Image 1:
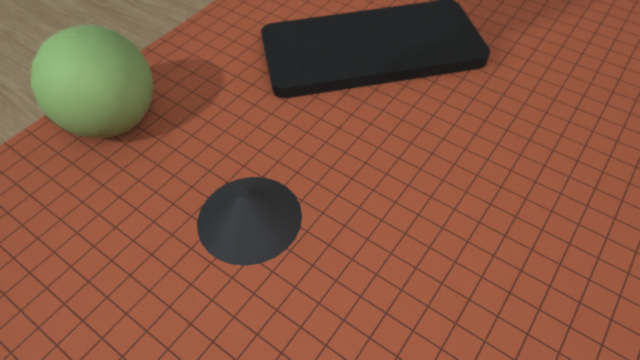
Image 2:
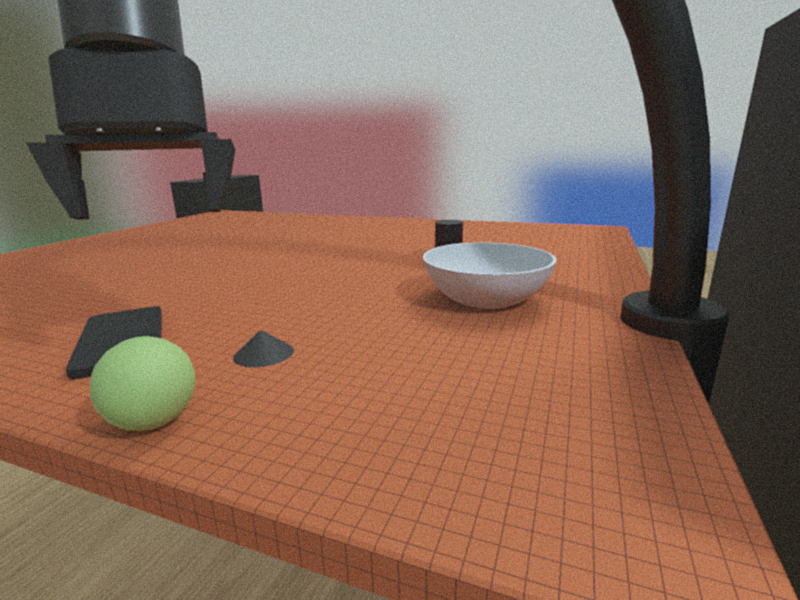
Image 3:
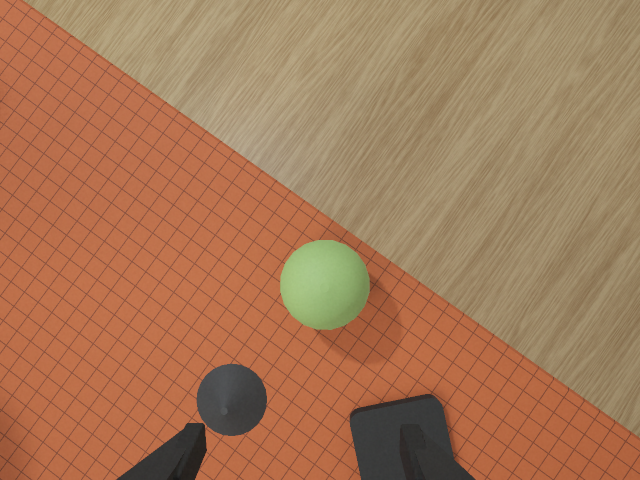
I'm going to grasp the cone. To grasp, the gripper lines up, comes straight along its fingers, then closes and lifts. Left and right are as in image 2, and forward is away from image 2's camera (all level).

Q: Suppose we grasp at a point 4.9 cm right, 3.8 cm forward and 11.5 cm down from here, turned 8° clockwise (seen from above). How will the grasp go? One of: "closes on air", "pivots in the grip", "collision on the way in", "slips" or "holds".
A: slips
